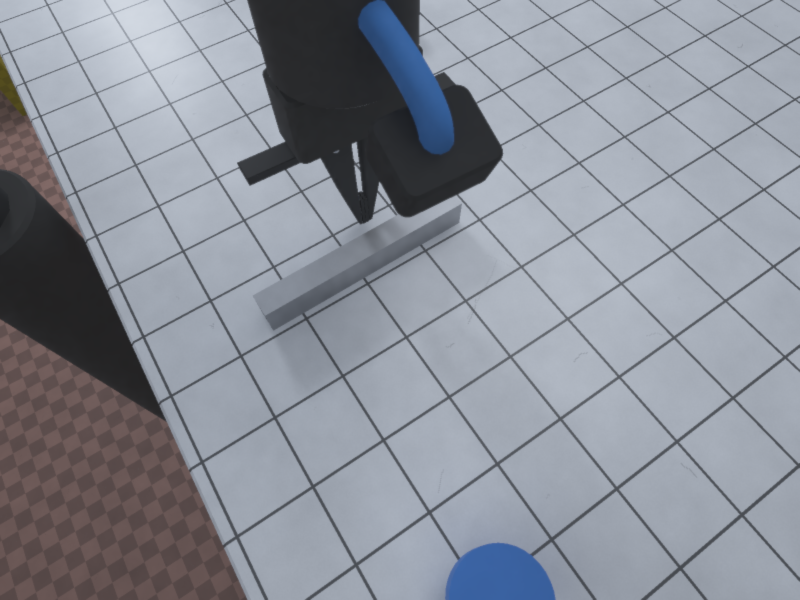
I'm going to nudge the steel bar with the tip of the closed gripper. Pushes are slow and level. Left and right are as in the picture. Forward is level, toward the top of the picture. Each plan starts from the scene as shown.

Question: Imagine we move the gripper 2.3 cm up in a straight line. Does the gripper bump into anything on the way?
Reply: No.

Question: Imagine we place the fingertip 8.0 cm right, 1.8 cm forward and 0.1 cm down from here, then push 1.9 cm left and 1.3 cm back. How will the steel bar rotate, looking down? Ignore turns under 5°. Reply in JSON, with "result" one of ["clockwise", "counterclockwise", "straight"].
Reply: {"result": "straight"}

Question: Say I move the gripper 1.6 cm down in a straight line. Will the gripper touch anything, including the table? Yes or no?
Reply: Yes

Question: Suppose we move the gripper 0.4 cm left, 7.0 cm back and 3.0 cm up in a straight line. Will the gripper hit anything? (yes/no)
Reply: yes

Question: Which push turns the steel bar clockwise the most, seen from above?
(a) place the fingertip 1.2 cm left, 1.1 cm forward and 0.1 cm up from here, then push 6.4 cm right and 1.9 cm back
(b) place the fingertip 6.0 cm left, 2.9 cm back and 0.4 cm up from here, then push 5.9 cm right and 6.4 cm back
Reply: (a)

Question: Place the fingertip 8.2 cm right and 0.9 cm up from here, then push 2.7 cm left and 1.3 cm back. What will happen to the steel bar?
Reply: It slides along with almost no turn.
